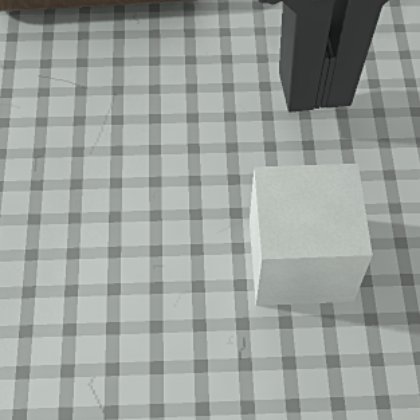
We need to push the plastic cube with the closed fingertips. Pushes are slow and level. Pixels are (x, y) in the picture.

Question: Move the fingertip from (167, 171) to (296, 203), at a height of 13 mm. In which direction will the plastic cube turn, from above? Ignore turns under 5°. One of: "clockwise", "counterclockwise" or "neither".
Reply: clockwise

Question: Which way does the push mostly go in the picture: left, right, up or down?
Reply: right
